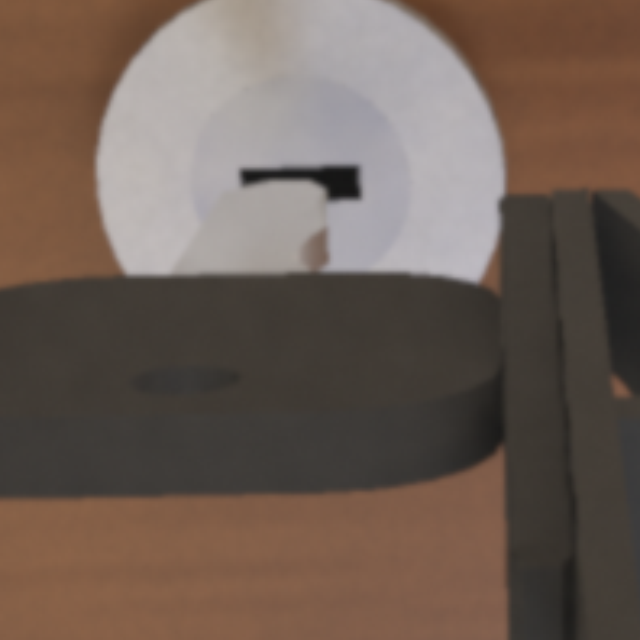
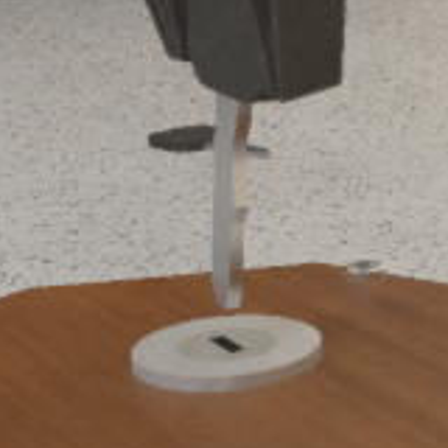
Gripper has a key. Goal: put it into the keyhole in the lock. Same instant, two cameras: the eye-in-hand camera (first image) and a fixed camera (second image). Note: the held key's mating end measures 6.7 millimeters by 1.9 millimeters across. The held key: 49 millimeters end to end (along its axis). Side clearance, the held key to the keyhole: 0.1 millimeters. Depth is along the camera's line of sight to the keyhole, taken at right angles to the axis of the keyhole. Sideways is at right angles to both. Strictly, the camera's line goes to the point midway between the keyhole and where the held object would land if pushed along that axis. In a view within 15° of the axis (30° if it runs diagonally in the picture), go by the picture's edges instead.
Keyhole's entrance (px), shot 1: [300, 184]
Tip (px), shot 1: [290, 197]
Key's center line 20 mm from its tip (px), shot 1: [254, 274]
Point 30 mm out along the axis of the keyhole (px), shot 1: [229, 361]
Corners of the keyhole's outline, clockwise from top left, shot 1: [239, 168], [359, 163], [362, 200], [242, 204]
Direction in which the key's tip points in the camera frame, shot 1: [-0.02, -0.24, 0.97]
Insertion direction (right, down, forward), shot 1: [0.01, -0.33, 0.95]
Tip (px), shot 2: [228, 306]
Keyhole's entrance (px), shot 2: [227, 344]
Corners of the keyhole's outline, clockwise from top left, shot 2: [207, 339], [222, 335], [247, 350], [231, 353]
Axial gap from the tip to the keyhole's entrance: 4.9 mm
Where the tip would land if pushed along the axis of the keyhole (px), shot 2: [231, 343]
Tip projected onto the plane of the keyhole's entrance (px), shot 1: [300, 174]
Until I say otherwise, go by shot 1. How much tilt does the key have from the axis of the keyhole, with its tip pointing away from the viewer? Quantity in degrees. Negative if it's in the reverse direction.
+6
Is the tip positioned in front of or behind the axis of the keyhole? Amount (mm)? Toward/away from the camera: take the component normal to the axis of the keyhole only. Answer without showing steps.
In front, 0.5 mm
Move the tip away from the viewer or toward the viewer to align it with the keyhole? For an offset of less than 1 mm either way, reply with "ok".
ok
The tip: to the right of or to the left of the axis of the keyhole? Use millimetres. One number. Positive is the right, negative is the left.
-0.2
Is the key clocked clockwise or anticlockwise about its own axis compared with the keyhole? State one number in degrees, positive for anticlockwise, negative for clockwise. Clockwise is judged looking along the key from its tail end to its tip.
-2
